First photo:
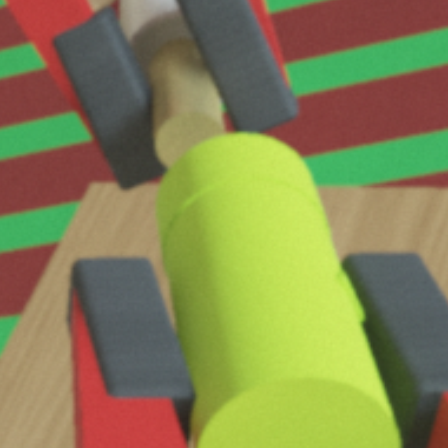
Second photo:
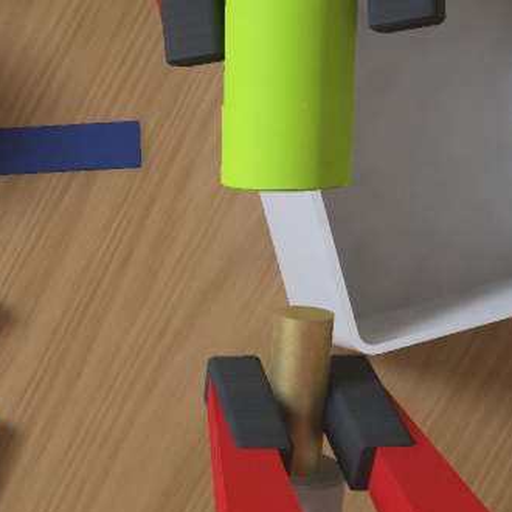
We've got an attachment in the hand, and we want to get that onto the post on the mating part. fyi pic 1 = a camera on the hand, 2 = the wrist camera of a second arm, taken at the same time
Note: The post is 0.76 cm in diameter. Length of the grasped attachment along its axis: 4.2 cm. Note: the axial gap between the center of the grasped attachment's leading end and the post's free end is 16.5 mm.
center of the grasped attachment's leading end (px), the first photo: (233, 203)
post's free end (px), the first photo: (190, 143)
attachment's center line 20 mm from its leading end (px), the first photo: (259, 307)
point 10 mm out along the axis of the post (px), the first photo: (195, 184)
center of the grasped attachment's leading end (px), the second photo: (285, 183)
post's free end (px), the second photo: (304, 313)
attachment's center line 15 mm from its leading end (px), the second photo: (289, 56)
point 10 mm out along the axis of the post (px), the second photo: (310, 236)
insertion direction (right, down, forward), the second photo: [0.00, 0.95, 0.31]
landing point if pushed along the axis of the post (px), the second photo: (275, 312)
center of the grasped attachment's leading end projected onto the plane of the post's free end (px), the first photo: (222, 132)

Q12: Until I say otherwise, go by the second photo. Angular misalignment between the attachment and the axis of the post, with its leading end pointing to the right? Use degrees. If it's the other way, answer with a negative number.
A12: 2.2

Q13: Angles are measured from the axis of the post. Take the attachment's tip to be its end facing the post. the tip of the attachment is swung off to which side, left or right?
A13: right

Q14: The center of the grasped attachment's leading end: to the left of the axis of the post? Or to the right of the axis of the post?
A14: left
